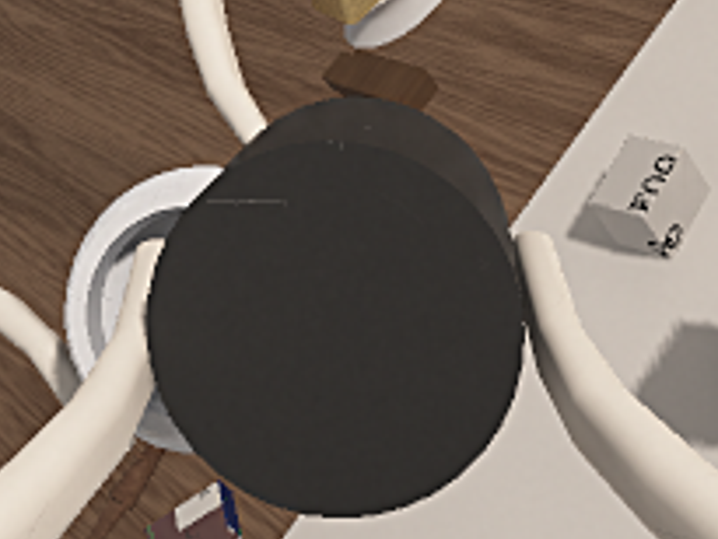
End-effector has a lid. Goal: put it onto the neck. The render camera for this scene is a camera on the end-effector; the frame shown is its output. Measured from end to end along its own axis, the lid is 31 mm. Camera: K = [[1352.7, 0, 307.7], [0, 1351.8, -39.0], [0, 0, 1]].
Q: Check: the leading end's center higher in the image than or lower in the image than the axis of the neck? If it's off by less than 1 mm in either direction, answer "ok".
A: Higher
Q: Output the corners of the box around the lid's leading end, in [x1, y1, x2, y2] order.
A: [209, 96, 510, 397]
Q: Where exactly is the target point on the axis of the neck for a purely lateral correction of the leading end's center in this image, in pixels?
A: [178, 312]
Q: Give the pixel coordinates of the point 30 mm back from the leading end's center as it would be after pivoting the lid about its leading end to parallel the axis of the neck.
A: [349, 243]
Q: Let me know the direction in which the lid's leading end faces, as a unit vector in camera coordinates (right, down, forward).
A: [0.11, -0.03, 0.99]
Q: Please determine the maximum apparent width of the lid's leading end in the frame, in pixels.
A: 305 px
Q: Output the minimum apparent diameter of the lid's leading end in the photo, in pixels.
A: 296 px
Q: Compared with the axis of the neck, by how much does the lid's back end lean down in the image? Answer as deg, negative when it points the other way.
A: 14
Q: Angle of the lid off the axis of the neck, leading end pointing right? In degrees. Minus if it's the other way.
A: 3
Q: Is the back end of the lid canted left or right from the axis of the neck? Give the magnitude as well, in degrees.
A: Left, 3 degrees
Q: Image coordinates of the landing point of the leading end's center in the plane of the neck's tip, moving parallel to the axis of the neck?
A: [359, 248]
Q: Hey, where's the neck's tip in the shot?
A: [187, 310]
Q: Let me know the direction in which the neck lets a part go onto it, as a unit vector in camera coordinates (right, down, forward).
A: [0.06, 0.22, 0.97]
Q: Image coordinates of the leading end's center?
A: [358, 247]
